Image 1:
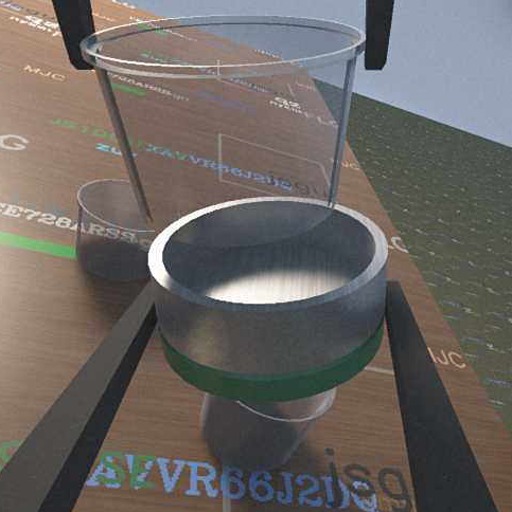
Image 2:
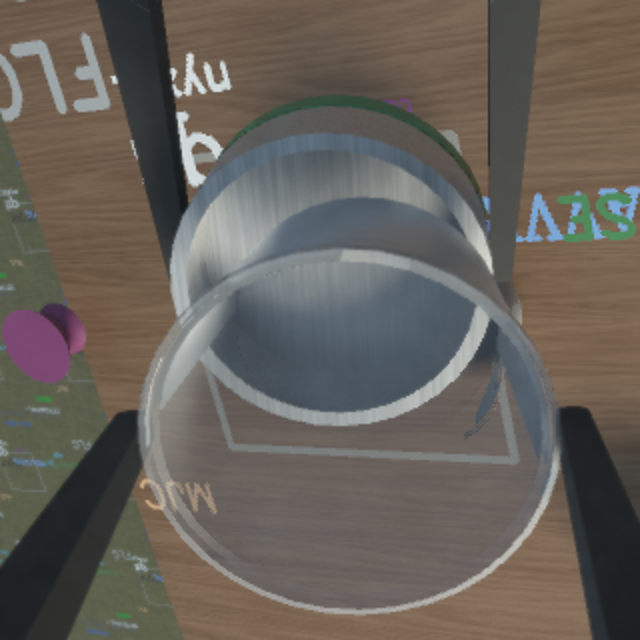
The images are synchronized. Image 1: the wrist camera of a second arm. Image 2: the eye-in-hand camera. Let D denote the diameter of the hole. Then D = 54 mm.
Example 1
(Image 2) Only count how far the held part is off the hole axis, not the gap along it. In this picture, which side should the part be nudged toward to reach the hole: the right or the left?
It should be nudged toward the left.
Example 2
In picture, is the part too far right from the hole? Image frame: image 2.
Yes
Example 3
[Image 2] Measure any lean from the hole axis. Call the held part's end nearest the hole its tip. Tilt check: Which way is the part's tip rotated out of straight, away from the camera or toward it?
The tip is rotated 2° away from the camera.
